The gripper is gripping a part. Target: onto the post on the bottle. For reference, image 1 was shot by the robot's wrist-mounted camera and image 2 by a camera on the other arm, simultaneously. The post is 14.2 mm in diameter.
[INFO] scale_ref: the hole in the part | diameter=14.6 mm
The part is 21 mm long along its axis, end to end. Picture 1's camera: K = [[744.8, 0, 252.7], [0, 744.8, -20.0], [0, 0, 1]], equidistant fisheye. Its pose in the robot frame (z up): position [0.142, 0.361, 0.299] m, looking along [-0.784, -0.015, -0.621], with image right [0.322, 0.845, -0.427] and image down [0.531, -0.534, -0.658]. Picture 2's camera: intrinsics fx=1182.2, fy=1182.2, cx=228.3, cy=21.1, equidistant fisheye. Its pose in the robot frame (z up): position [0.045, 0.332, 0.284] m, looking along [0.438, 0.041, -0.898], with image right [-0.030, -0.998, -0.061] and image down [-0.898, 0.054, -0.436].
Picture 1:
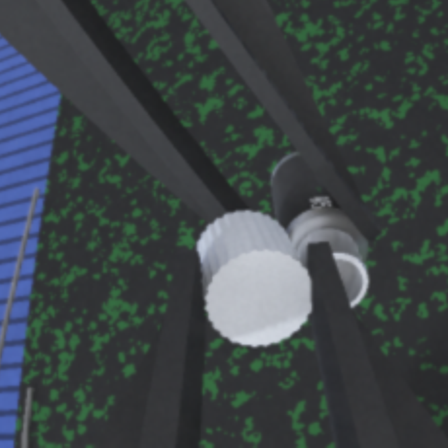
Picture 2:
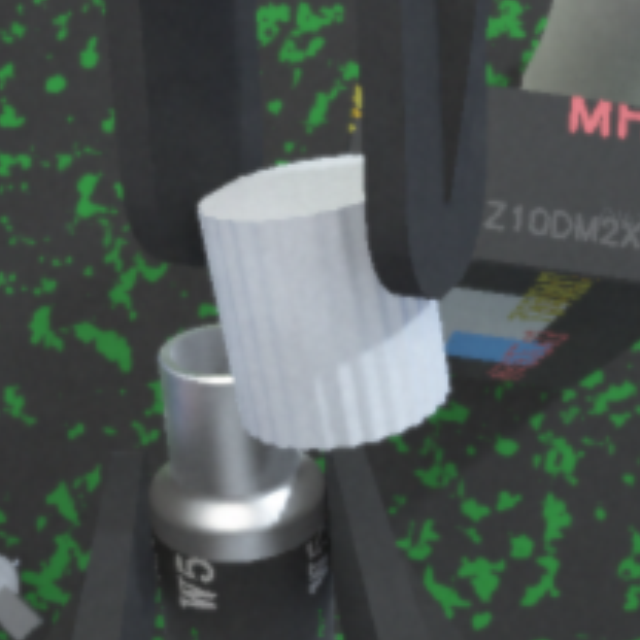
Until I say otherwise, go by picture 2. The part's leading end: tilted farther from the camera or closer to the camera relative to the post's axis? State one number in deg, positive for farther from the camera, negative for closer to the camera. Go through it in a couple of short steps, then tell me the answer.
Leading end at (344, 400)
20 mm back along its center line: (307, 193)
If it were straight, that would be at (334, 194)
The difference has a component of 4.7 px farther from the camera
At about 3.64 px/mm, that's 4.7 / 3.64 = 1.3 mm
Its back end leans asin(1.3 / 20) = 4° that way, so its leading end points closer to the camera
Answer: -4
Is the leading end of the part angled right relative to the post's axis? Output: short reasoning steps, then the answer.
Leading end at (344, 400)
20 mm back along its center line: (307, 193)
If it were straight, that would be at (334, 194)
The difference has a component of 26.3 px left
At about 11.59 px/mm, that's 26.3 / 11.59 = 2.3 mm
Its back end leans asin(2.3 / 20) = 7° that way, so its leading end points right
Answer: Yes
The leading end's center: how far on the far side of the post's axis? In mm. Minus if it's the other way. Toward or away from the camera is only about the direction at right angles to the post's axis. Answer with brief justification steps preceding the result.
Picture 2: leading end at (344, 400), post at (225, 349)
Picture 1: leading end at (243, 254), post at (335, 284)
Let g be the gap along the axis, d the offset away from picture 2's camera, and s the offset to the right in picture 2
s ≈ 11.3 mm
In picture 2 it looks -5.7 mm out along the axis: 0.9 g + 0.43 d - 0.02 s = -5.7
In picture 1 it looks -10.9 mm out along the axis: 0.45 g + 0.85 d + 0.26 s = -10.9
Solving: g = 2.3 mm, d = -17.5 mm
Answer: -17.5
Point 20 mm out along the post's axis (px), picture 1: (349, 329)
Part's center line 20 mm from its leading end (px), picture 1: (259, 297)
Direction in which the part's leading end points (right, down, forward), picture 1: [-0.16, -0.03, 0.99]
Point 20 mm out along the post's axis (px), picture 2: (210, 169)
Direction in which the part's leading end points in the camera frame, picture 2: [0.19, 0.98, 0.10]
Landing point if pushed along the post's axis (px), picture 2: (345, 420)
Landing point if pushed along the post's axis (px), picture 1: (243, 250)
